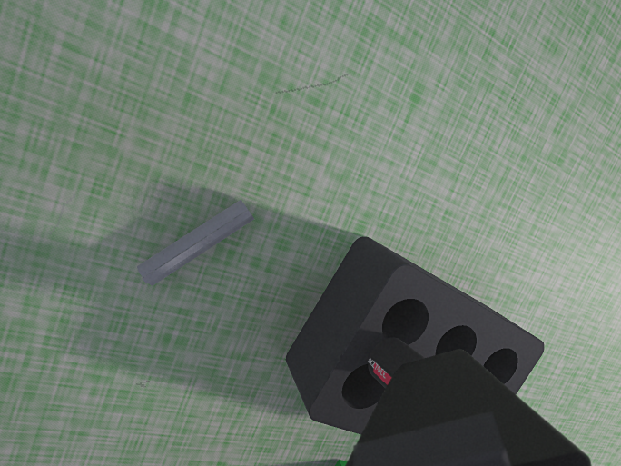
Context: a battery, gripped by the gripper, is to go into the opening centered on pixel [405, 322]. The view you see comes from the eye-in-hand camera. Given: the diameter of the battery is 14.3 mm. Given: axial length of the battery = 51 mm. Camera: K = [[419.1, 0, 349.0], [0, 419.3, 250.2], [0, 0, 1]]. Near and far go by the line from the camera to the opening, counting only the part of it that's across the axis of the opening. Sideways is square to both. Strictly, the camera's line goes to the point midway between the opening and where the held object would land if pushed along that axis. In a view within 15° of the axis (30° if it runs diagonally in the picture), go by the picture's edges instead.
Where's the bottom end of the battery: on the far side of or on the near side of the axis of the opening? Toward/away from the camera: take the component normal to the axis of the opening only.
Far side

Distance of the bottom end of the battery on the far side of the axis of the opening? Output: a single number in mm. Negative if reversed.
2.6

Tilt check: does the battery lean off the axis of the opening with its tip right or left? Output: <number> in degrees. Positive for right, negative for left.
-7

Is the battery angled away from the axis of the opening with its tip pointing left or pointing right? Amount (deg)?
Left, 7 degrees

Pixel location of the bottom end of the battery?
(386, 357)

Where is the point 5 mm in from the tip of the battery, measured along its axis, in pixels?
(395, 365)

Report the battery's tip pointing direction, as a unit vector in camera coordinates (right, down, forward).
[-0.47, -0.24, 0.85]

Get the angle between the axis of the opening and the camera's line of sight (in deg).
40 degrees

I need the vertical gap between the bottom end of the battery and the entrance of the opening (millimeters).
2.6 mm

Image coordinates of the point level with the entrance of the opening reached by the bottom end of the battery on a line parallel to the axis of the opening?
(383, 353)
